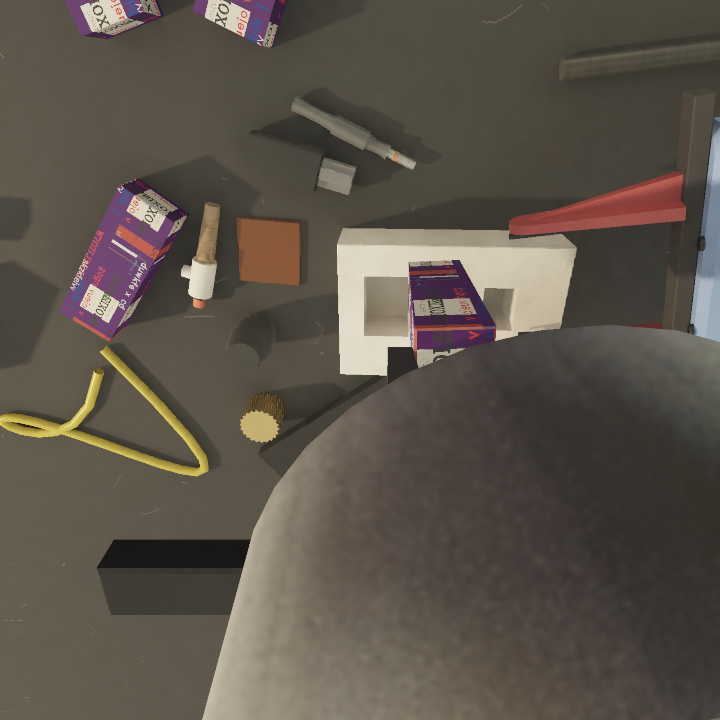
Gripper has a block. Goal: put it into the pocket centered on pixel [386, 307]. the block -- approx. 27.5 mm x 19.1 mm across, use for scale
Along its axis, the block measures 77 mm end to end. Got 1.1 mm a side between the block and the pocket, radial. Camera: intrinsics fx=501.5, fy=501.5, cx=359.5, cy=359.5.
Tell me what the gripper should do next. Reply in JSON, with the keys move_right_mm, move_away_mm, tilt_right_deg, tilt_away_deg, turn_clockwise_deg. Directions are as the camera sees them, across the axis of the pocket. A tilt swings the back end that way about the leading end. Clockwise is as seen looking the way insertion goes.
{"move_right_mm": -19.9, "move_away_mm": 16.3, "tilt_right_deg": 0, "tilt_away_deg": 6, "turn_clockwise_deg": 3}

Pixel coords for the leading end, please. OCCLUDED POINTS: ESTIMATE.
(433, 296)

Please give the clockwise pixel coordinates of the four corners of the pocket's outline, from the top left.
(363, 276), (411, 277), (408, 336), (363, 335)

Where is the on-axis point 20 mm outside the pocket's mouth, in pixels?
(386, 325)

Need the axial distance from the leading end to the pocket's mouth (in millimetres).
30.6

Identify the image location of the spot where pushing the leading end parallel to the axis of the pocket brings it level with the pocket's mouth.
(429, 270)

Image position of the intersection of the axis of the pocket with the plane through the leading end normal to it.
(385, 336)
